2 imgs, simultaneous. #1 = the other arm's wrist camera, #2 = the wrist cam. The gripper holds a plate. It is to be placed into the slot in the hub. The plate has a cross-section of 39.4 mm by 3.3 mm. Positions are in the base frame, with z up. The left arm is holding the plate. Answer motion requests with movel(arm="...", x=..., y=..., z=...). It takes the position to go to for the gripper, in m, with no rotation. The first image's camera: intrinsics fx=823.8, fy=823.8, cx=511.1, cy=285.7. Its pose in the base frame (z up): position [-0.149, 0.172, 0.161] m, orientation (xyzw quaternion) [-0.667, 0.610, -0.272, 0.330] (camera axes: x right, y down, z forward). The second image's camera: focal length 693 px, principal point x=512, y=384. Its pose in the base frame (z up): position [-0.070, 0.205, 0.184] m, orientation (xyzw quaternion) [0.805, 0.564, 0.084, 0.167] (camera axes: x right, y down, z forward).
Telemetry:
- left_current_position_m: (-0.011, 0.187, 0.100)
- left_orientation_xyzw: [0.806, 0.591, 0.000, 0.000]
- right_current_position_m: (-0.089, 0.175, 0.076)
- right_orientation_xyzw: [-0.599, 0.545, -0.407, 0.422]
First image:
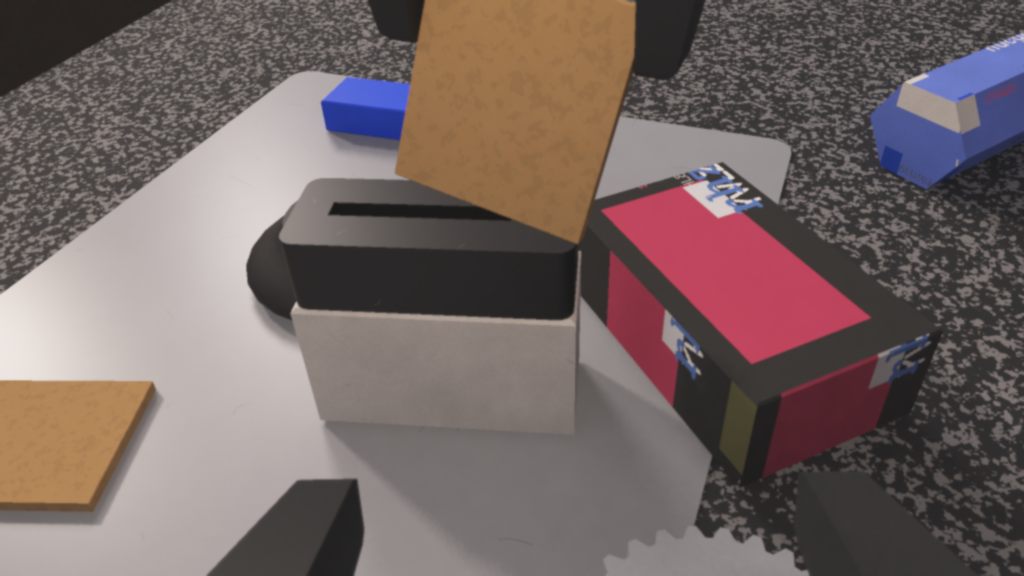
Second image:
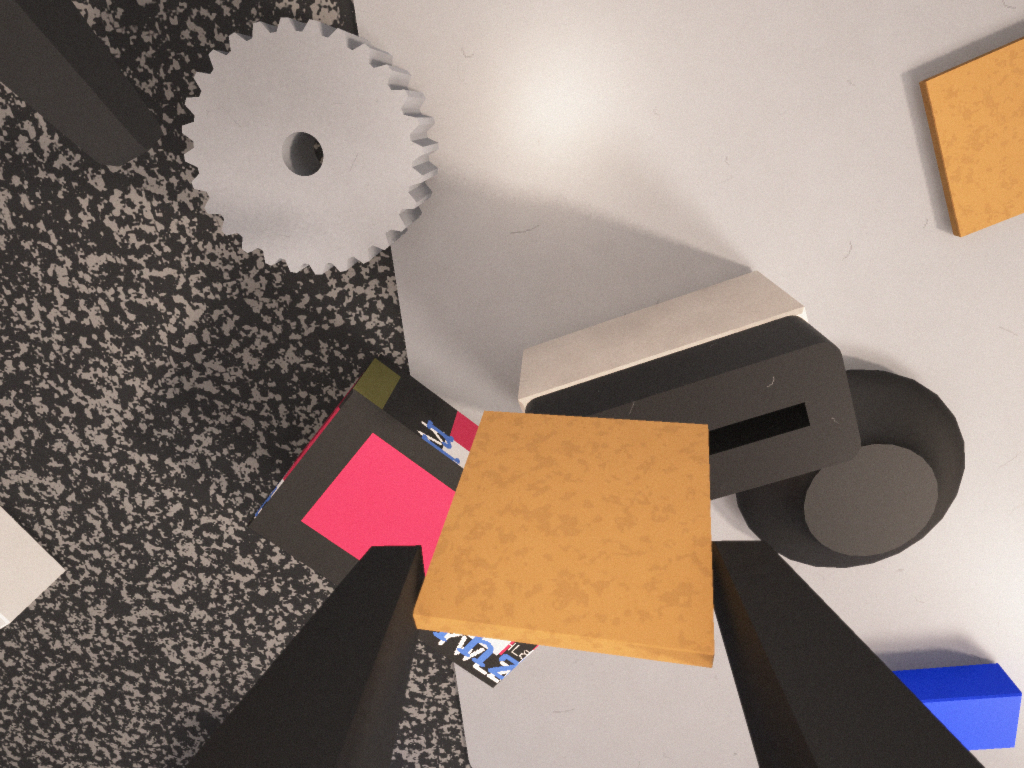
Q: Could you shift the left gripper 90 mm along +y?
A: movel(arm="left", x=-0.011, y=0.277, z=0.100)
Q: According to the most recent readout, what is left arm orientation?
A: [0.806, 0.591, 0.000, 0.000]
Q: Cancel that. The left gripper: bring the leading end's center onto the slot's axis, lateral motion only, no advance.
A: movel(arm="left", x=0.007, y=0.205, z=0.100)
